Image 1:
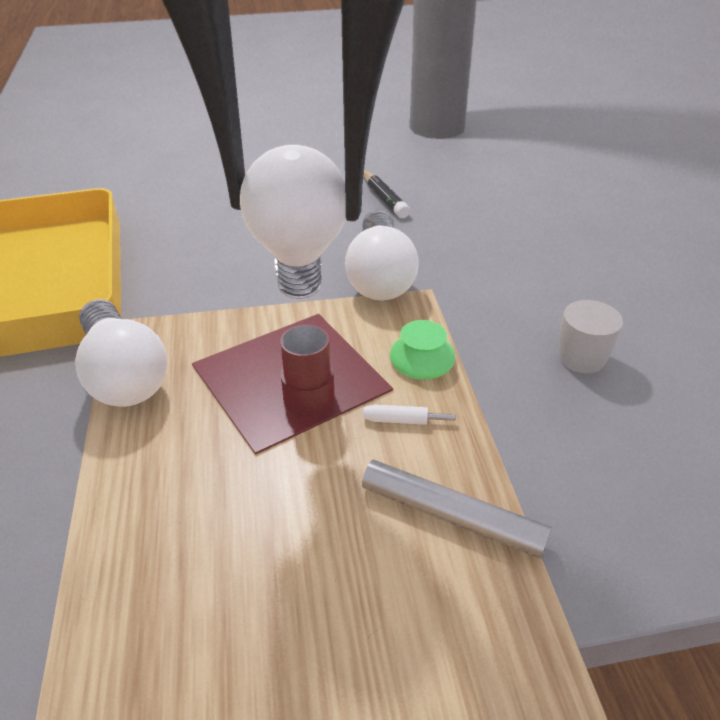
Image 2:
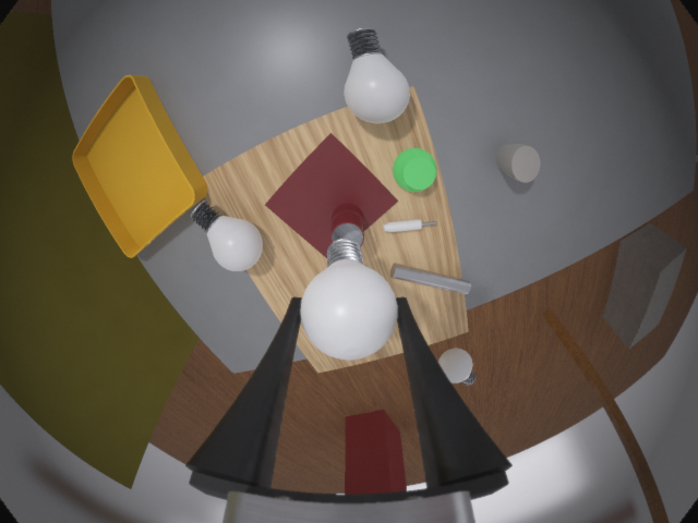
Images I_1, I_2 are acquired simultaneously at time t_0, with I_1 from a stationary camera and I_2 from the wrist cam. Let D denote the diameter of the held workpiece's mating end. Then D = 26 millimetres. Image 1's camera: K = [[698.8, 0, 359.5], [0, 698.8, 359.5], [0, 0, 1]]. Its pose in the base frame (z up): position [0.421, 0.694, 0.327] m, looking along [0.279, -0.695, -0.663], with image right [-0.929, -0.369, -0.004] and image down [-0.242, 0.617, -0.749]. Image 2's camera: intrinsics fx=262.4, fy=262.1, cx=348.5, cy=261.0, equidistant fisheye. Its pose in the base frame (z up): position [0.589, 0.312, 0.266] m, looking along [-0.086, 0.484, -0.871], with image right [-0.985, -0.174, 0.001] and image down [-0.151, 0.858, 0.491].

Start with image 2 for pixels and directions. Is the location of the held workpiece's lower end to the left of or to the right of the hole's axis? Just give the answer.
Left
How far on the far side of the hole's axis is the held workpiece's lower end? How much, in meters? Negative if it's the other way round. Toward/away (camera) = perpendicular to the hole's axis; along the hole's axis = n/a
-0.005
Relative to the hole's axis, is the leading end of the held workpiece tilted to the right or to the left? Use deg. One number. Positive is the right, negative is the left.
-4
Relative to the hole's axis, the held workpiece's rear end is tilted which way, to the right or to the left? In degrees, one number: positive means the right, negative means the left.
4
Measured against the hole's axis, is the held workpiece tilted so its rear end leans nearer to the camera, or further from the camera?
Further
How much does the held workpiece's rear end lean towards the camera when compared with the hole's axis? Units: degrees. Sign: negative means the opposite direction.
-8
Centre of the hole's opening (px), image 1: [304, 339]
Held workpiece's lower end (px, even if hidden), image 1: [299, 284]
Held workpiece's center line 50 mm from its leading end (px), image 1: [295, 214]
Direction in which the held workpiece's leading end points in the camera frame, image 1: [-0.02, 0.64, 0.77]
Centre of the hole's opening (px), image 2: [347, 237]
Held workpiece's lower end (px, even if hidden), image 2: [344, 252]
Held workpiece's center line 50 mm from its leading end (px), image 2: [348, 300]
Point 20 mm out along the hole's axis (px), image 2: [347, 248]
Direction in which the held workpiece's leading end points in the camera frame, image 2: [-0.06, -0.61, 0.79]
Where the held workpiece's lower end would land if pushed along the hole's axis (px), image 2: [344, 232]
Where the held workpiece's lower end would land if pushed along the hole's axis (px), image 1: [303, 333]
